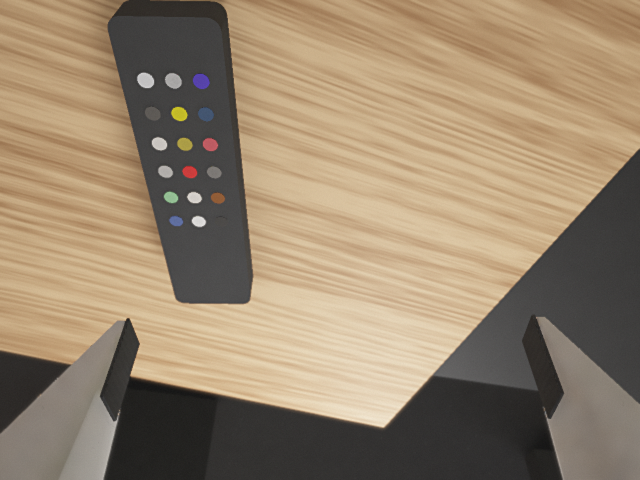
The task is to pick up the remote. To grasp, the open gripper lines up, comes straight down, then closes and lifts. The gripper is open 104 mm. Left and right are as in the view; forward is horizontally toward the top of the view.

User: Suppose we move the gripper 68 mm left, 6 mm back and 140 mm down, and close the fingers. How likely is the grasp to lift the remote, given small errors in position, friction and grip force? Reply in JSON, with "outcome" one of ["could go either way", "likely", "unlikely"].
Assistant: {"outcome": "likely"}

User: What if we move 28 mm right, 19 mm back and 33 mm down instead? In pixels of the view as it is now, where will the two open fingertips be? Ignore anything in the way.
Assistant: [258, 287] and [569, 284]
